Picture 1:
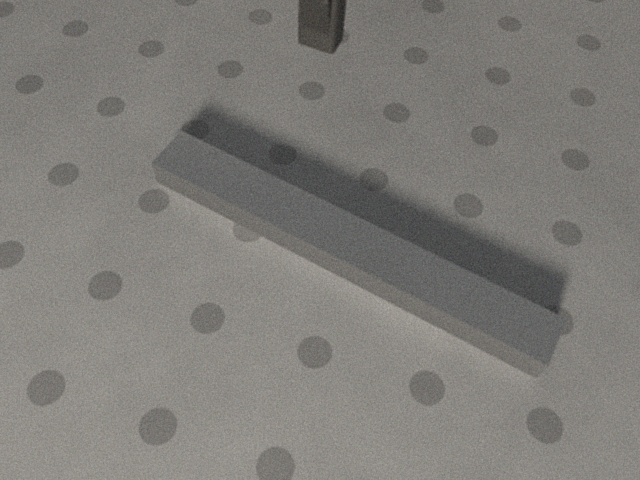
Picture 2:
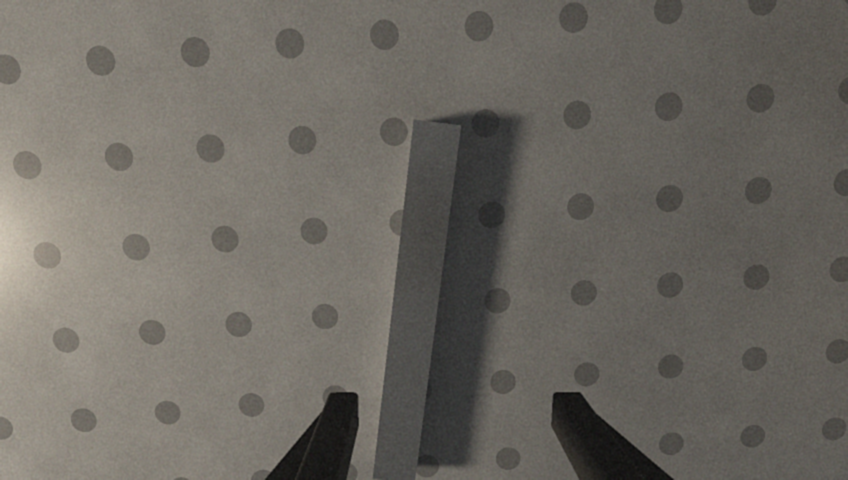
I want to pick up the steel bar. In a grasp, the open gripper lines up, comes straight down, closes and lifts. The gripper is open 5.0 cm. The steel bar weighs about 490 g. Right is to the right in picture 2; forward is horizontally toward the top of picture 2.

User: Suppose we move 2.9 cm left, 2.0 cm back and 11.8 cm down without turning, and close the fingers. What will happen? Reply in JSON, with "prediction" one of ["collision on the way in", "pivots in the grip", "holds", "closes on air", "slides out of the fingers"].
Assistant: {"prediction": "collision on the way in"}

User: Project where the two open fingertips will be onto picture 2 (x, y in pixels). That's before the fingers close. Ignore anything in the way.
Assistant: (333, 327) and (428, 327)

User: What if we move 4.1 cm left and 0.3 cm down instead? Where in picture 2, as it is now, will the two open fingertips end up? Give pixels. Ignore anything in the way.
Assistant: (202, 406) and (393, 405)

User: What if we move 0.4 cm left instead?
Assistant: (341, 410) and (534, 409)

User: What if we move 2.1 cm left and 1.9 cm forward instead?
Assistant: (272, 339) and (471, 339)

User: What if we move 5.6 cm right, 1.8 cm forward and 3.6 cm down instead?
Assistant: (540, 302) and (689, 302)
